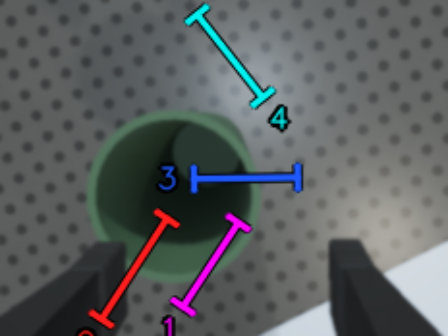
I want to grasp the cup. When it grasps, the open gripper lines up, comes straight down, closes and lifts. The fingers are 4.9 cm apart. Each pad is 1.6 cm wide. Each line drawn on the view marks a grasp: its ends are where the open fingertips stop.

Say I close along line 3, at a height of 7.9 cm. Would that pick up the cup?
Yes
